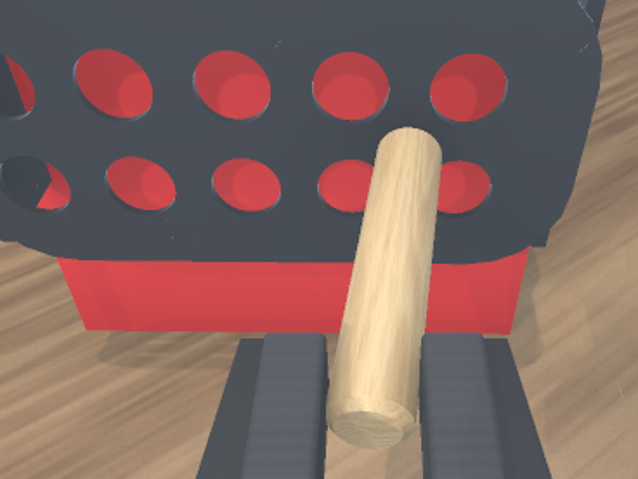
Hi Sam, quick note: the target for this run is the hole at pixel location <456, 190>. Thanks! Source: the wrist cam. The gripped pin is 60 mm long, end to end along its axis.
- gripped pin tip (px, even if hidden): [410, 151]
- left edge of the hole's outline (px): [422, 195]
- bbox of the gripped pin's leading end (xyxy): [385, 130, 434, 171]
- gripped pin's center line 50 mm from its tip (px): [377, 369]
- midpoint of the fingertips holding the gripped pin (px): [373, 362]
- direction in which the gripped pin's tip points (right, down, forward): [0.12, -0.75, 0.65]
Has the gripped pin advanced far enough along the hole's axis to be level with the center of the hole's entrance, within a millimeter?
yes
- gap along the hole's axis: 0.8 mm
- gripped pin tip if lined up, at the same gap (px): [457, 193]
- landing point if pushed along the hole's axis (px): [409, 148]
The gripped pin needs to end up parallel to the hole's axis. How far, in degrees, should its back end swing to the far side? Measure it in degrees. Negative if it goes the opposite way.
-3
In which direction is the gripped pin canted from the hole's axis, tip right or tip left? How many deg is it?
right, 8 deg
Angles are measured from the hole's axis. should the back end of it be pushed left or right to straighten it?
right
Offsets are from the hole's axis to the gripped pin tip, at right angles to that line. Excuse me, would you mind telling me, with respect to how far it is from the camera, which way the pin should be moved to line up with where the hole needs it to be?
Farther from the camera
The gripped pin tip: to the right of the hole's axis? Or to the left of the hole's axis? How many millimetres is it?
left, 7.9 mm
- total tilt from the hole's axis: 8 deg
